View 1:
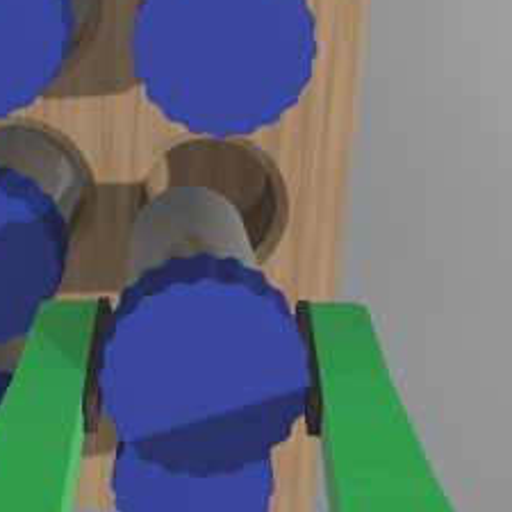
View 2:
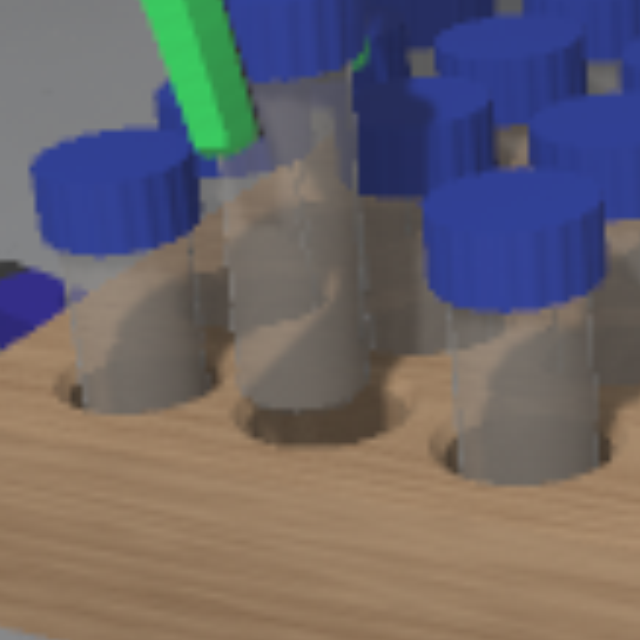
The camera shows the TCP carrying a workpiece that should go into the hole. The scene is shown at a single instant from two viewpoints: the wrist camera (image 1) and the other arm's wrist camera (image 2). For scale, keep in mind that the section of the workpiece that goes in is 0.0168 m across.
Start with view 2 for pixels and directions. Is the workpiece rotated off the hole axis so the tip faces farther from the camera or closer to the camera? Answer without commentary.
Farther
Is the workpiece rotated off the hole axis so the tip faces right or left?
Left
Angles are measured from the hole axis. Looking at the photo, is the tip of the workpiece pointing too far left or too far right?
It's pointing too far left.
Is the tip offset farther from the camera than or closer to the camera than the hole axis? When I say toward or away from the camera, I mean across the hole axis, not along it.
Farther
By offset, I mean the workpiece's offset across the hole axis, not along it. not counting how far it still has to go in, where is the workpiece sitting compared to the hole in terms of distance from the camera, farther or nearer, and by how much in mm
farther, 4.7 mm
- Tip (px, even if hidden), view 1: [188, 239]
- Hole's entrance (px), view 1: [207, 208]
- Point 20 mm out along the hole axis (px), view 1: [207, 253]
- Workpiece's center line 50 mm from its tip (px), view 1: [203, 363]
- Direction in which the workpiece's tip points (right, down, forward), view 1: [-0.05, -0.26, 0.97]
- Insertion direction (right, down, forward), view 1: [0.00, -0.32, 0.95]
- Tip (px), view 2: [303, 384]
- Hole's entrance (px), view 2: [326, 405]
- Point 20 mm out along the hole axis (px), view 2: [310, 257]
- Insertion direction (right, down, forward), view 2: [0.10, 0.89, 0.44]
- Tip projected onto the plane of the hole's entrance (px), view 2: [304, 391]
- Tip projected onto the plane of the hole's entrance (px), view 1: [188, 237]
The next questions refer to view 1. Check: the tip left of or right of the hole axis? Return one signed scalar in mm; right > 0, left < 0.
-2.7
